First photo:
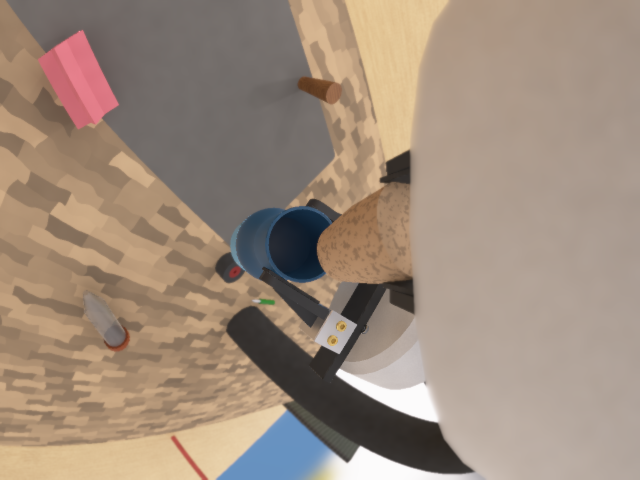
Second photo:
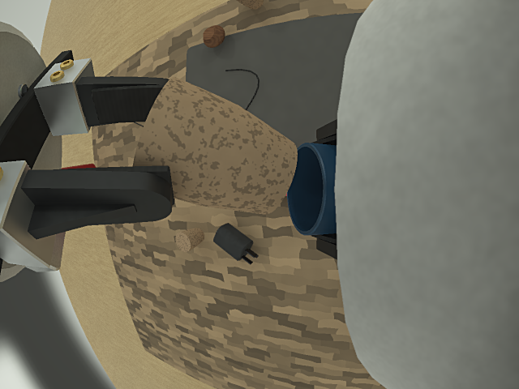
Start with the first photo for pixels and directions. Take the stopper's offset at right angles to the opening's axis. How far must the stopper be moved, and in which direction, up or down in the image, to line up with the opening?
3.4 mm up

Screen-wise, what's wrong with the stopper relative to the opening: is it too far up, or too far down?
It's too far down on the screen.

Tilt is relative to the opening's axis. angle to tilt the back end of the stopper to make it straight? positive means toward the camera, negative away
+14°

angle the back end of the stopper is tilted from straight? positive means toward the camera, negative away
-14°

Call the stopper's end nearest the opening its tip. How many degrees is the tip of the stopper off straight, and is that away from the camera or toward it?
14°, toward the camera

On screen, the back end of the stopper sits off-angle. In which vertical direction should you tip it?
Down

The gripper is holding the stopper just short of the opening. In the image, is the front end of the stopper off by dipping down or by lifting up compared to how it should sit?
down

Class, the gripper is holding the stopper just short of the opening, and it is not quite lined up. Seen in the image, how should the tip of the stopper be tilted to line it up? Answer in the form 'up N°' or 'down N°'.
up 13°

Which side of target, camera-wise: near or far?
Far.

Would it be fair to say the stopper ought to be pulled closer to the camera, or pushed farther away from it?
pulled
